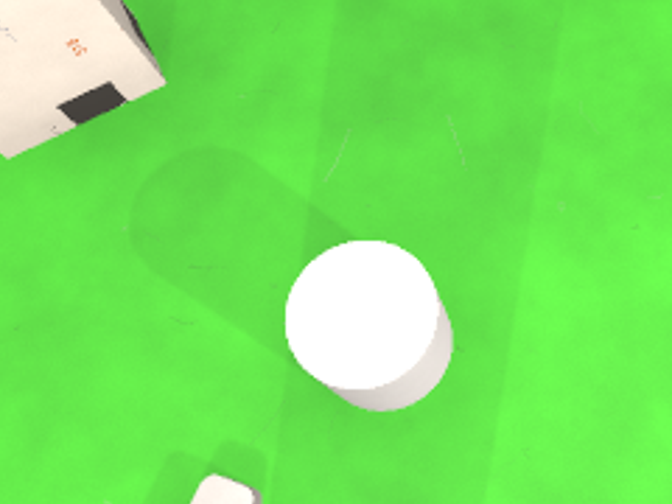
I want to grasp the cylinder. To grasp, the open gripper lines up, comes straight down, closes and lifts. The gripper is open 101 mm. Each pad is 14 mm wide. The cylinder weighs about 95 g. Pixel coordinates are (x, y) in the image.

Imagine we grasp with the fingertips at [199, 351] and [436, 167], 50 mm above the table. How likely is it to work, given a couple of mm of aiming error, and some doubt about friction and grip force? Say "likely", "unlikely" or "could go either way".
unlikely
